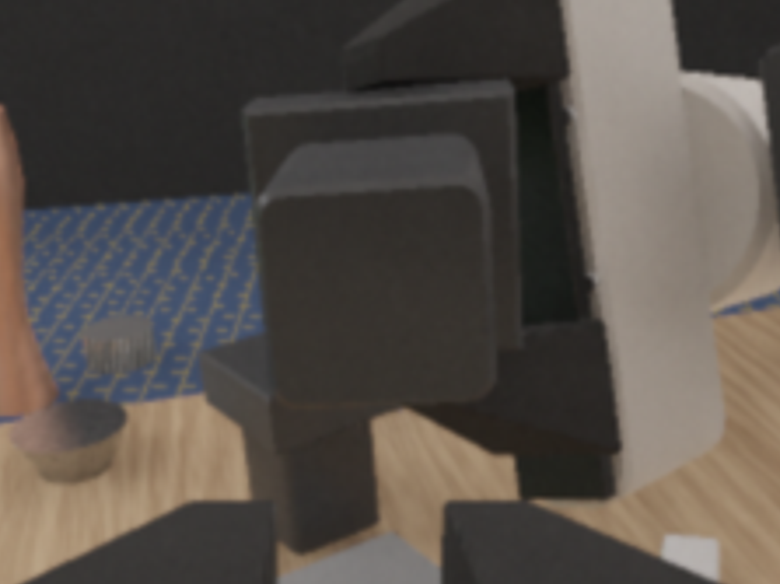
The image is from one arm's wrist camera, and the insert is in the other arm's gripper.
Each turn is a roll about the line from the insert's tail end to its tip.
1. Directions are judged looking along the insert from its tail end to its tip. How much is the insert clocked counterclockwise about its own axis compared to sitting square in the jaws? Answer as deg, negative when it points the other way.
5
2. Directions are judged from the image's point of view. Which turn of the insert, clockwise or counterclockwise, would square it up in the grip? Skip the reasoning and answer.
Counterclockwise
